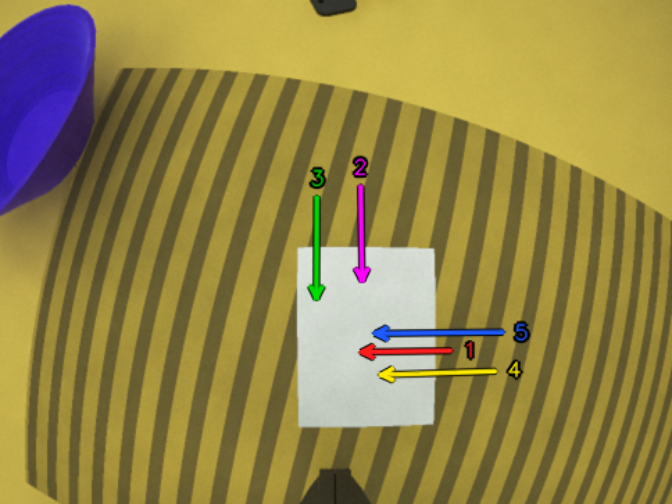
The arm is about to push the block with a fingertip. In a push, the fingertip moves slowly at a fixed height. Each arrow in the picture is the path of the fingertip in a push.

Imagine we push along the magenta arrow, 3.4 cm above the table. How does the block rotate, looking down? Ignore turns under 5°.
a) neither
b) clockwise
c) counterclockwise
a
